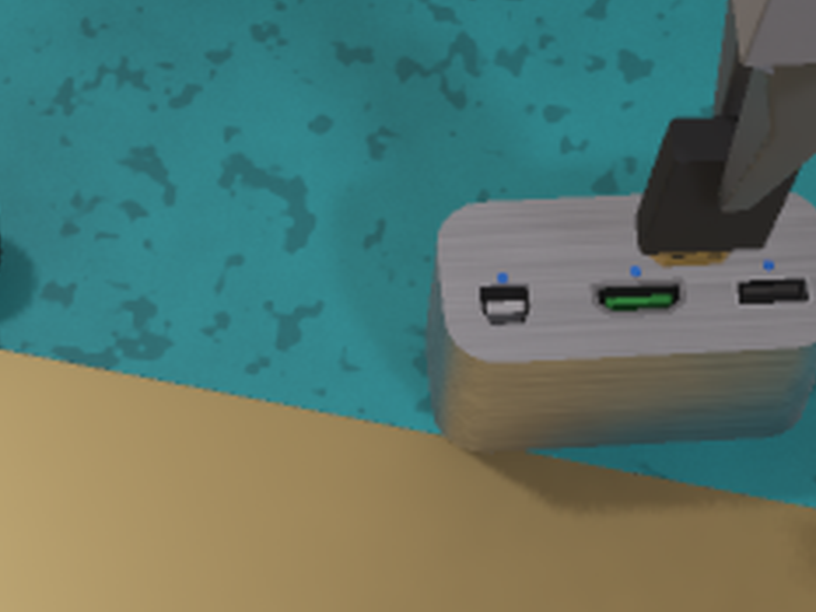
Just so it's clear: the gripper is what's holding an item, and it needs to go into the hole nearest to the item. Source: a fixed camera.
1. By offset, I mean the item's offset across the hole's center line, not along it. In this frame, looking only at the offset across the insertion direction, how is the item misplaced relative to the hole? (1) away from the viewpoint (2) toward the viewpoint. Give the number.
2

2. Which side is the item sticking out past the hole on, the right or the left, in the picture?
right

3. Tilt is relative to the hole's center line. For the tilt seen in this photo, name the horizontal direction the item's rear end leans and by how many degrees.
Right, 3°

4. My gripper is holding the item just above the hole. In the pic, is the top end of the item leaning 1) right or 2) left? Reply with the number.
1

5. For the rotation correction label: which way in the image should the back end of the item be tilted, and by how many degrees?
Left, 3°

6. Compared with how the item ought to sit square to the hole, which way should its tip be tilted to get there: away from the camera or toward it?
Toward it

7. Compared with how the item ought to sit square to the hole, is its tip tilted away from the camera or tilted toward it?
Away from the camera

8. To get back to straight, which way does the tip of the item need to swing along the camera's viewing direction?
Toward the camera
